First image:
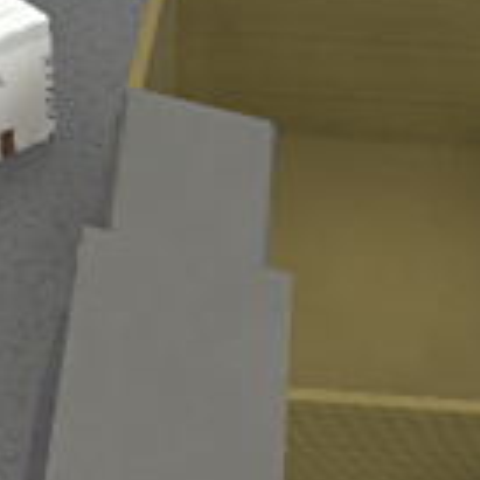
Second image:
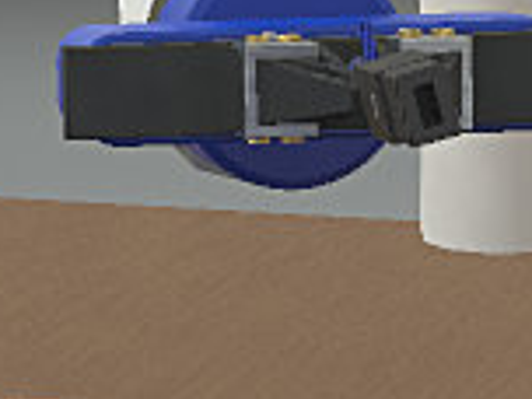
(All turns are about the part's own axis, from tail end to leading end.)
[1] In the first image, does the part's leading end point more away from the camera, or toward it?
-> Away
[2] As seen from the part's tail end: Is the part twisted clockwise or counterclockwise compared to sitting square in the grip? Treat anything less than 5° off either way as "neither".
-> Clockwise
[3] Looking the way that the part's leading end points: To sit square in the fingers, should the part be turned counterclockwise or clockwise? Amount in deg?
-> Counterclockwise, 14°
